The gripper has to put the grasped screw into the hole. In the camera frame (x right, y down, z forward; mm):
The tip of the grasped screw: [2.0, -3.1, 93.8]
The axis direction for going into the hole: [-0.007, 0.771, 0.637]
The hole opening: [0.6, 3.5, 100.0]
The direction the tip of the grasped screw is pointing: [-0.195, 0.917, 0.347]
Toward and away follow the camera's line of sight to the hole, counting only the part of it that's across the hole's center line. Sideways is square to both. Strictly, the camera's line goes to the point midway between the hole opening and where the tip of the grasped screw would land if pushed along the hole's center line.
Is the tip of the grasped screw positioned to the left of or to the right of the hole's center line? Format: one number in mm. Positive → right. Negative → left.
1.3

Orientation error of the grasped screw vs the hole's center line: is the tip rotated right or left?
Left

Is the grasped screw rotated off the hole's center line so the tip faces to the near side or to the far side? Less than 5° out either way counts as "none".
Near side

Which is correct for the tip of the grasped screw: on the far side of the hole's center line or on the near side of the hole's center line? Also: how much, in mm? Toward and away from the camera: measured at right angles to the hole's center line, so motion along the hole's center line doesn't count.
Near side, 0.6 mm
